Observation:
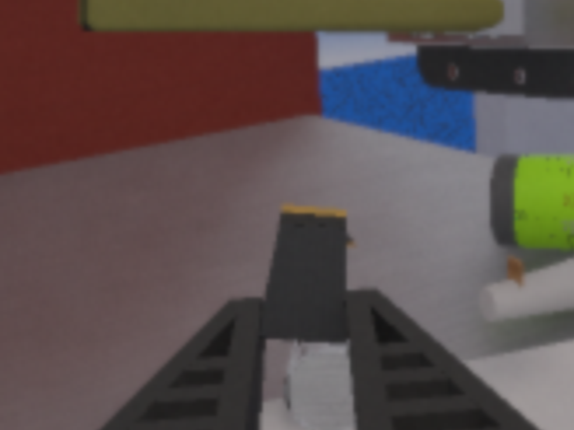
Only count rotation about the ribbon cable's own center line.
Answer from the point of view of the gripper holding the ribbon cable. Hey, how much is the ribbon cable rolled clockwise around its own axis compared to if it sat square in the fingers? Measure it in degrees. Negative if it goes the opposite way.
8
